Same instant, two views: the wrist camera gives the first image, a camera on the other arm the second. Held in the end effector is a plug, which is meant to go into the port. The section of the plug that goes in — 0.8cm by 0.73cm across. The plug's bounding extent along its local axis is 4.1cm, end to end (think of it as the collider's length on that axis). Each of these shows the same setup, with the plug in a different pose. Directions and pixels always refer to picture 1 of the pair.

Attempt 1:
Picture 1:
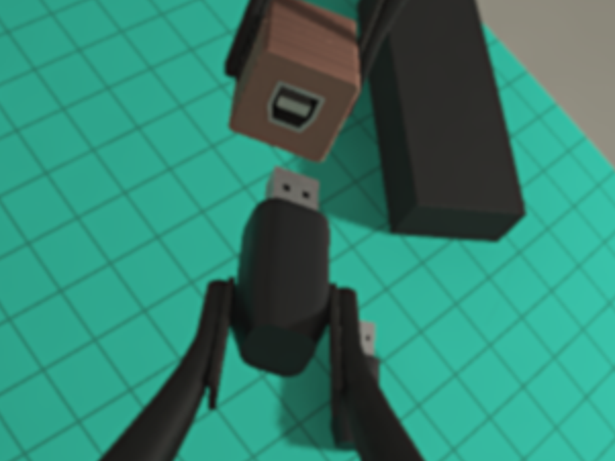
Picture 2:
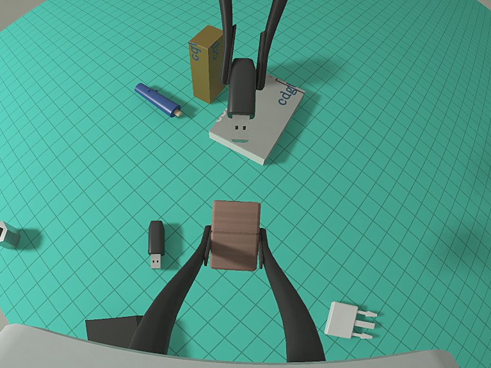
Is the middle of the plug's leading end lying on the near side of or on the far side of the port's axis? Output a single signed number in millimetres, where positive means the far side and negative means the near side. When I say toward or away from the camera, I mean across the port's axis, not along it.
-0.1
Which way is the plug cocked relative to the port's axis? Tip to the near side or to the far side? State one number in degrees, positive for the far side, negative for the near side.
0
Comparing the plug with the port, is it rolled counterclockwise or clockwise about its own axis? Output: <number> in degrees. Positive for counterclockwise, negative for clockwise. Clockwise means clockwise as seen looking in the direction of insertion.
0
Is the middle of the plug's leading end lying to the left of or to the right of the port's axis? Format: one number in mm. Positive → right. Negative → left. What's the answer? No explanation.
0.0
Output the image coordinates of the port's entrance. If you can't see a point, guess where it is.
[293, 108]
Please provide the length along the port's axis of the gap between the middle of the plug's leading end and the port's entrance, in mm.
28.1

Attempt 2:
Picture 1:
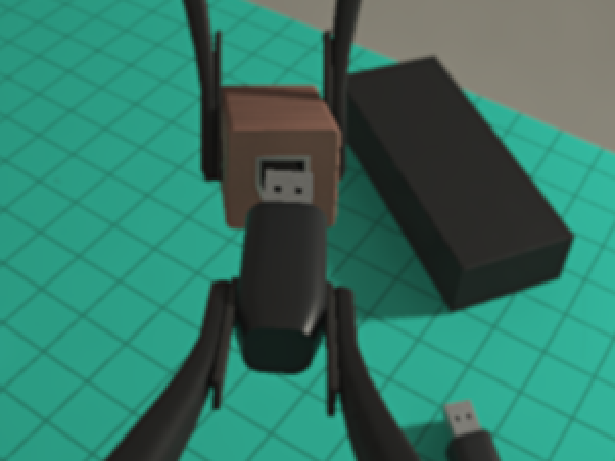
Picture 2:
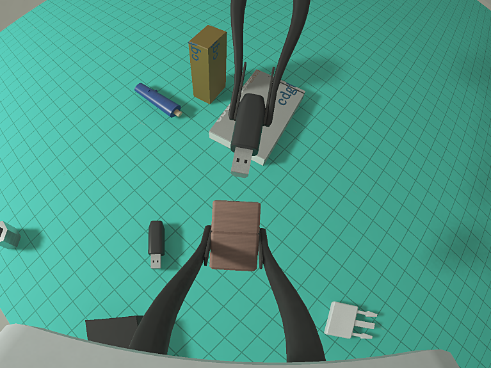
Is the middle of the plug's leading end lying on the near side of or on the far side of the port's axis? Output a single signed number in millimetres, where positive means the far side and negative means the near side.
-3.1
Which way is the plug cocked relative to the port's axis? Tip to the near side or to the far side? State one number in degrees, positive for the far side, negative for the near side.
-10
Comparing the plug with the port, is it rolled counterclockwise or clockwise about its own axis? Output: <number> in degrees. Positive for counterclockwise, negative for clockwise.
0
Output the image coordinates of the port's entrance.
[282, 179]
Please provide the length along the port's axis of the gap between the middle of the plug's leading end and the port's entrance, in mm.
12.1
